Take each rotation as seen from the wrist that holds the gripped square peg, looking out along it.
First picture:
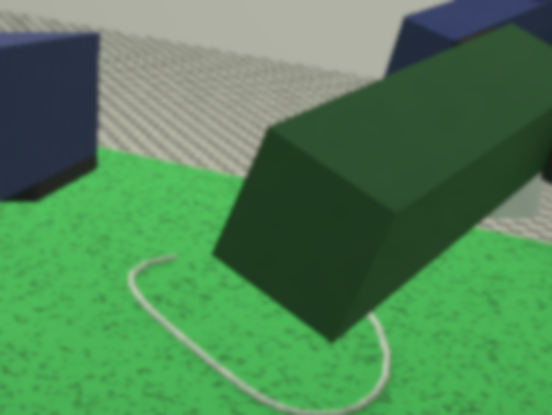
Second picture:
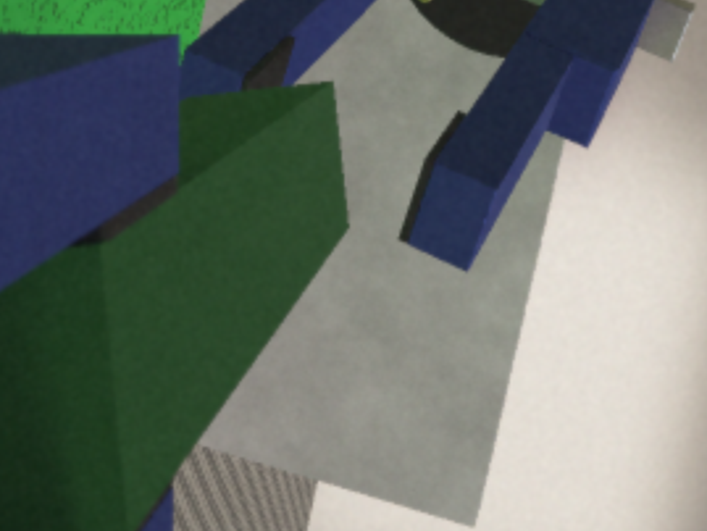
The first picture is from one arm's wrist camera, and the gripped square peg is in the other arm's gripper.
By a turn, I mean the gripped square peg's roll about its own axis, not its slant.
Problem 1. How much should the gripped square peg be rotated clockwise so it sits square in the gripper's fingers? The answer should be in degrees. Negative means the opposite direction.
7
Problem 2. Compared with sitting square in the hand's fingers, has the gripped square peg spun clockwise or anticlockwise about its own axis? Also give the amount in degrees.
7° anticlockwise
